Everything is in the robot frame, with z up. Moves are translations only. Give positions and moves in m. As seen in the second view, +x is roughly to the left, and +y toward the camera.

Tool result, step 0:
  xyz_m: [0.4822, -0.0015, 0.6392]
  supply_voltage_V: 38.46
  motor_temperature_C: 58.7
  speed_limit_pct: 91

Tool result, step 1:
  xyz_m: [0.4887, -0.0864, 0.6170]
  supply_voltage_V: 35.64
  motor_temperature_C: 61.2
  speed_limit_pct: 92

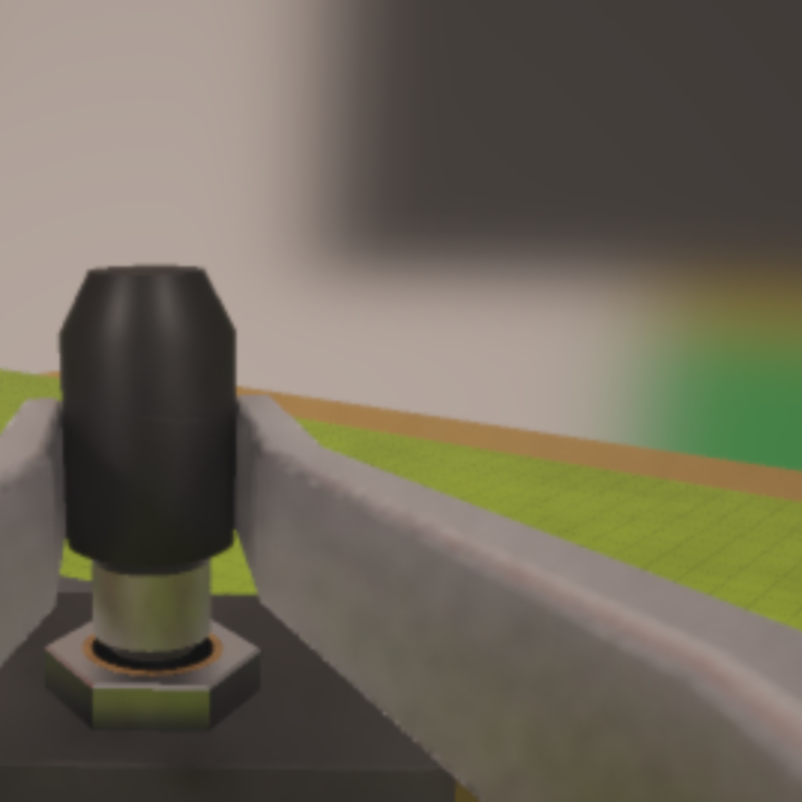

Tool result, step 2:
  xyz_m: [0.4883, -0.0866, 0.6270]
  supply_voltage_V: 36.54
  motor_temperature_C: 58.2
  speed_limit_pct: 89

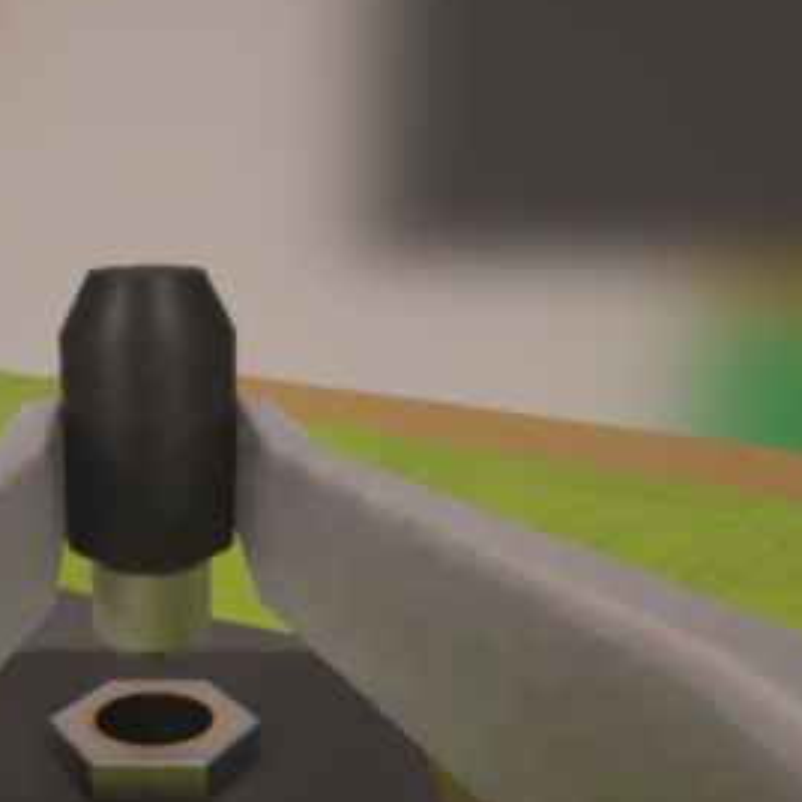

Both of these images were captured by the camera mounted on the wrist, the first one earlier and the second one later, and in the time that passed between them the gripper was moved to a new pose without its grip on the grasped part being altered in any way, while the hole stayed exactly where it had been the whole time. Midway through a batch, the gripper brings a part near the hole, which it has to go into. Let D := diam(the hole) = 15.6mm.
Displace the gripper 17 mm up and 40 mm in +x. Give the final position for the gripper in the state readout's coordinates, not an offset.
[0.5283, -0.0866, 0.6440]
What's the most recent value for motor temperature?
58.2 C
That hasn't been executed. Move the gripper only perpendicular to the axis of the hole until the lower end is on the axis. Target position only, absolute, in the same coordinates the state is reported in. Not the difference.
[0.4883, -0.0866, 0.6270]
